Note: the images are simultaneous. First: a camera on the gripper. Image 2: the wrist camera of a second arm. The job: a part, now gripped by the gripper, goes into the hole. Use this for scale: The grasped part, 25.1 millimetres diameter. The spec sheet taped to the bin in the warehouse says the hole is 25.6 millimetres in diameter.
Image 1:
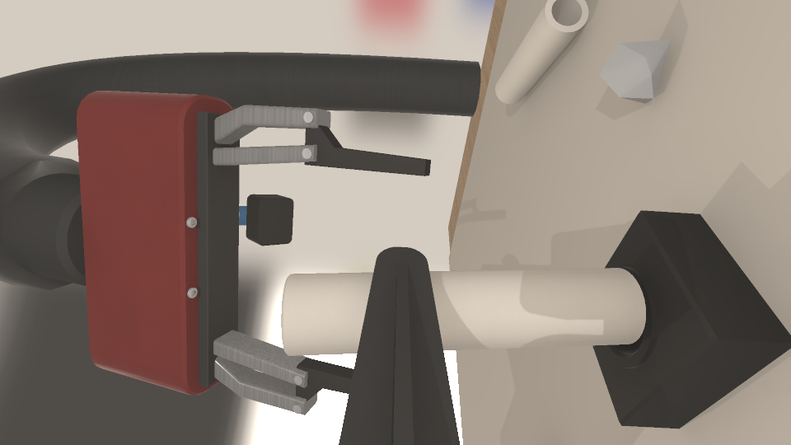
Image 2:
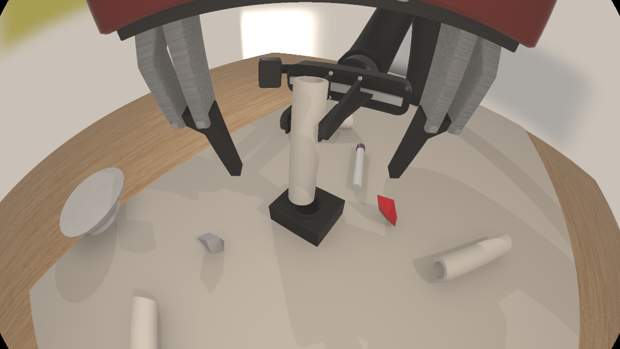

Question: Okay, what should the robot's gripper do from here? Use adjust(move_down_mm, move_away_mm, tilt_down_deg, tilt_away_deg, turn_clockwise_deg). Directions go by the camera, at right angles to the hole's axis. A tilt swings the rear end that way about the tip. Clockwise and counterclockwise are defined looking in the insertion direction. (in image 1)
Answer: adjust(3.6, 7.4, -5, 3, 0)
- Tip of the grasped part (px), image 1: [620, 305]
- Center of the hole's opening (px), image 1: [620, 316]
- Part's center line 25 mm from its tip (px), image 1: [548, 307]
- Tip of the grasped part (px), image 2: [301, 196]
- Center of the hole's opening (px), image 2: [307, 203]
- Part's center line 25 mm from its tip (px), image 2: [303, 175]
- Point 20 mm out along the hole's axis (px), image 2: [307, 188]
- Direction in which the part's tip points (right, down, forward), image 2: [-0.08, 0.80, 0.60]
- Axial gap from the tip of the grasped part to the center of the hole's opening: 4.0 mm
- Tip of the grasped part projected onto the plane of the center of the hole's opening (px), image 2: [301, 199]
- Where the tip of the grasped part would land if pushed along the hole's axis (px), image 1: [632, 306]
